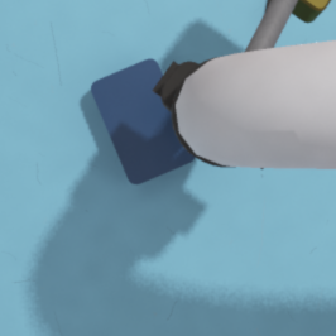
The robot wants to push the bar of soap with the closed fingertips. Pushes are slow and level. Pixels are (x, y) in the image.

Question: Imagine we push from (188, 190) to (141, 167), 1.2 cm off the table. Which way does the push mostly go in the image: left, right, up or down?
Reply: left

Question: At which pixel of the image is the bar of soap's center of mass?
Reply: (143, 121)

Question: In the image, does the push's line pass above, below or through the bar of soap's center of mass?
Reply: Below it

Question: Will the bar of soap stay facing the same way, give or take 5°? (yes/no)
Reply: no
